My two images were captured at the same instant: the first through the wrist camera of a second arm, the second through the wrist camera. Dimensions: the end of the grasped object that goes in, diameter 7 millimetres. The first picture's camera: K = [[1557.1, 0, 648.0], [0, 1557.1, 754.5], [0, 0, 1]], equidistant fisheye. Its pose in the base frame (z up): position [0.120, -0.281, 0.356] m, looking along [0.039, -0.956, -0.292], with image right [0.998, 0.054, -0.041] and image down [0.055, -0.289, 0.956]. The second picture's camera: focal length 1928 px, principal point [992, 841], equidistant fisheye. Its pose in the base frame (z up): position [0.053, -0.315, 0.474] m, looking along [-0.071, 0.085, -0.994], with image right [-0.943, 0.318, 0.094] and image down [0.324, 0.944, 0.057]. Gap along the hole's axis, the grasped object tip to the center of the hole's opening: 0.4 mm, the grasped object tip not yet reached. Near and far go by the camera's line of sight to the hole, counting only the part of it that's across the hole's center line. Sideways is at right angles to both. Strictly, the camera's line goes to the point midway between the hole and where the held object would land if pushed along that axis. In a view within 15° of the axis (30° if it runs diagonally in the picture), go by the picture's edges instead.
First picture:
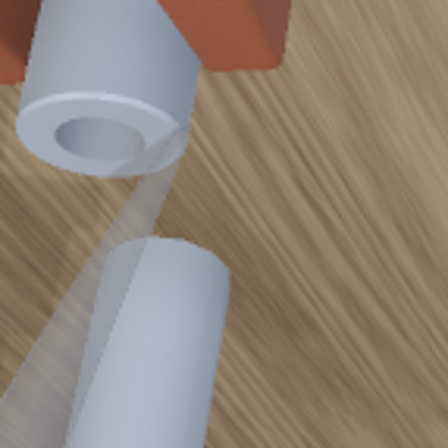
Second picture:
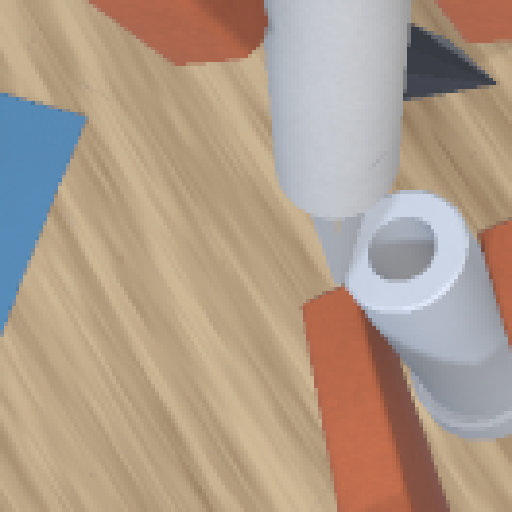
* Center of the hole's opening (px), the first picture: [99, 139]
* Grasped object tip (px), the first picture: [182, 135]
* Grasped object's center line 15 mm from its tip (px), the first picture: [101, 285]
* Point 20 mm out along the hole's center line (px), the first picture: [63, 367]
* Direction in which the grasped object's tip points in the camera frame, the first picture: [0.28, -0.92, 0.29]
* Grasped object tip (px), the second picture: [339, 279]
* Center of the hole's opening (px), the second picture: [402, 249]
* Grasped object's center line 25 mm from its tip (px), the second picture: [337, 198]
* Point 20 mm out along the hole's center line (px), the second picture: [348, 168]
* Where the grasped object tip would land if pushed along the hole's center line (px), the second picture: [340, 280]
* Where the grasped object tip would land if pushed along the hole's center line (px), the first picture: [182, 131]

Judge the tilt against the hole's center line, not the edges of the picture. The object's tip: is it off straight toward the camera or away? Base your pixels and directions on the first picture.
Away, by 4°.

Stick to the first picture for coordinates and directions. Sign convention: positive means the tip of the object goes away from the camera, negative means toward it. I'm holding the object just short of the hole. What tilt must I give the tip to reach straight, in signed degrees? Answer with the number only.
-4

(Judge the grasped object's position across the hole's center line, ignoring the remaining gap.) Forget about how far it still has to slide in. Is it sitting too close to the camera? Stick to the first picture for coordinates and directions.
Yes

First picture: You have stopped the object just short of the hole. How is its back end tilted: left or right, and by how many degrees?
Left, 17°

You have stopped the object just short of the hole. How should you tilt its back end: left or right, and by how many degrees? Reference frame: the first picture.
Right, 17°

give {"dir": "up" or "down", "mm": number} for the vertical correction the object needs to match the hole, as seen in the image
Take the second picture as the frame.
{"dir": "up", "mm": 3.3}

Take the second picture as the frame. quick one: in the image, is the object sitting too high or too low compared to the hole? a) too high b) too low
b

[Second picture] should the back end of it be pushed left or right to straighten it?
left

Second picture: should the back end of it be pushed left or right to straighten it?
left
